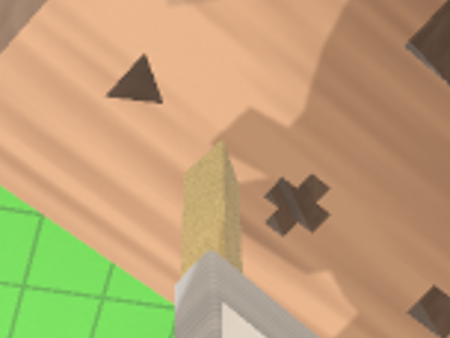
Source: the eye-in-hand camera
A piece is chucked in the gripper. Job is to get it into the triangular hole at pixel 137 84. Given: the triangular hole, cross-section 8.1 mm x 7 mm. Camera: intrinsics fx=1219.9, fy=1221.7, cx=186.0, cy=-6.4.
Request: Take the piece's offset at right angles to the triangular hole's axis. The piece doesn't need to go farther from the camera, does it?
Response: No, it doesn't.

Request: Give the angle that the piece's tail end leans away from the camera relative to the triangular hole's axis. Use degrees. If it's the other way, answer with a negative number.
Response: 4

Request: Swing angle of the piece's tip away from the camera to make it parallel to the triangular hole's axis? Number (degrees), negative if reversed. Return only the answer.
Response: 4

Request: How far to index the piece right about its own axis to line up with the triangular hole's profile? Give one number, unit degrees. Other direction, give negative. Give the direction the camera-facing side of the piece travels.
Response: 0

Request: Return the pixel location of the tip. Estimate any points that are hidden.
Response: (215, 165)

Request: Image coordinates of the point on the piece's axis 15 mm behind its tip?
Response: (216, 240)

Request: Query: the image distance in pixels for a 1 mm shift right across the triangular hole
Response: 7.5

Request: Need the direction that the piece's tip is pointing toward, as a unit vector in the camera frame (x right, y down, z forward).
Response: [0.01, -0.45, 0.89]

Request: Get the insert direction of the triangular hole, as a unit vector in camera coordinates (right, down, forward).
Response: [-0.17, -0.33, 0.93]

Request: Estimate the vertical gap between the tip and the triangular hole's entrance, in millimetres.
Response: 10.6 mm

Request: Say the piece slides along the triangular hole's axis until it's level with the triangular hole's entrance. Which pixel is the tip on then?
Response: (200, 129)

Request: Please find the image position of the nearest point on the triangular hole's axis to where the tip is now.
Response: (148, 118)

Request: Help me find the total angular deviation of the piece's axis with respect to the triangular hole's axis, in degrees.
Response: 13 deg
